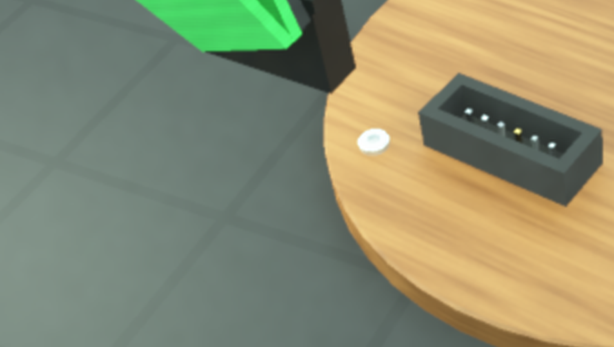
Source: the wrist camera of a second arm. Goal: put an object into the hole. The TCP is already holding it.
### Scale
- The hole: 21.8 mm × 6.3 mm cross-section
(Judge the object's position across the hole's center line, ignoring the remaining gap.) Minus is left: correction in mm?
29.7 mm
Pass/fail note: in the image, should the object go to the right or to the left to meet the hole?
To the right
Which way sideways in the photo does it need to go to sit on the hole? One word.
right
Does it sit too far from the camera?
No.
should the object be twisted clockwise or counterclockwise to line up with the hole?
clockwise
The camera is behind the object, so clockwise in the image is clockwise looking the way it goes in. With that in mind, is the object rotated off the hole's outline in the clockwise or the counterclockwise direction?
It's rotated off in the counterclockwise direction.
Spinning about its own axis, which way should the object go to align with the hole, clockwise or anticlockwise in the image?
It should go clockwise.
